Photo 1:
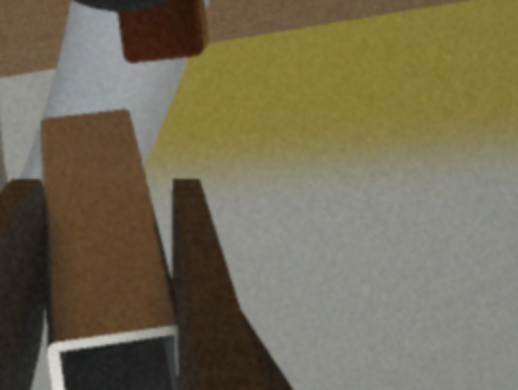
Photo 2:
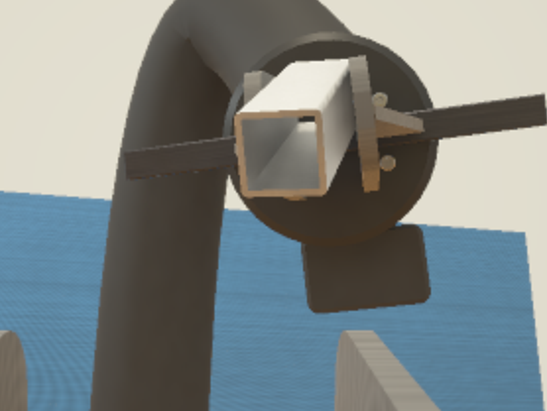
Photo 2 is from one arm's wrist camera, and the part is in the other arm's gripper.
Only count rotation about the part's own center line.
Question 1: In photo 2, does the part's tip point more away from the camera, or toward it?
toward

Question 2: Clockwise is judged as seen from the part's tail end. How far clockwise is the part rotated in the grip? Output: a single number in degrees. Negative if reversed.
-4

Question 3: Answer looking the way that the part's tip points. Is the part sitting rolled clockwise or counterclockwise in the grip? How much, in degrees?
counterclockwise, 4°

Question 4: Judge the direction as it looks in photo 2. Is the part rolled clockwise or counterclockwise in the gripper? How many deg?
clockwise, 4°

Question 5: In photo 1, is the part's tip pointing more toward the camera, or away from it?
away
